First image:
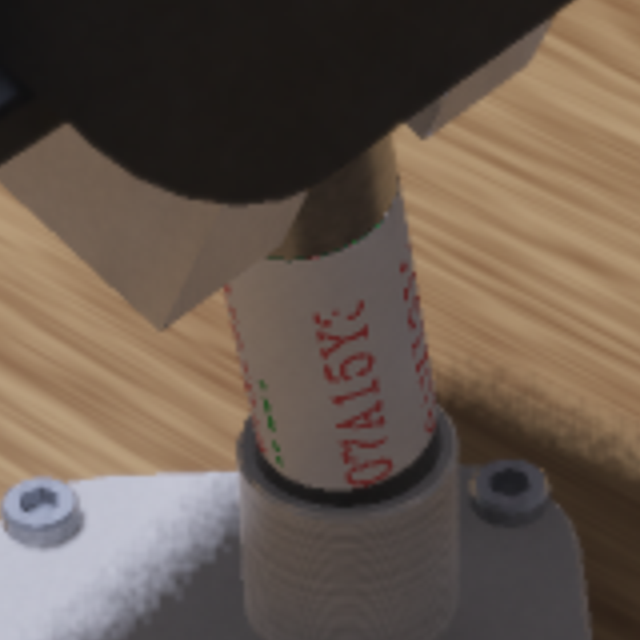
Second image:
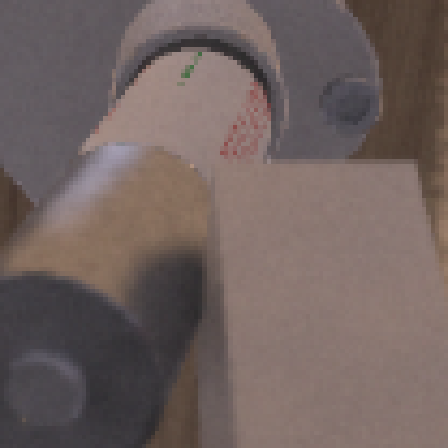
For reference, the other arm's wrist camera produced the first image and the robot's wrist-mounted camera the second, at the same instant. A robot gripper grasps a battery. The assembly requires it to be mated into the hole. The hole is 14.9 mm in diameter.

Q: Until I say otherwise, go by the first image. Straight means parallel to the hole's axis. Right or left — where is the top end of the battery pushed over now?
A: It is pushed over to the left.
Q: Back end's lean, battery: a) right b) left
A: b
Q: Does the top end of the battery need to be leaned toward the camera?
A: No
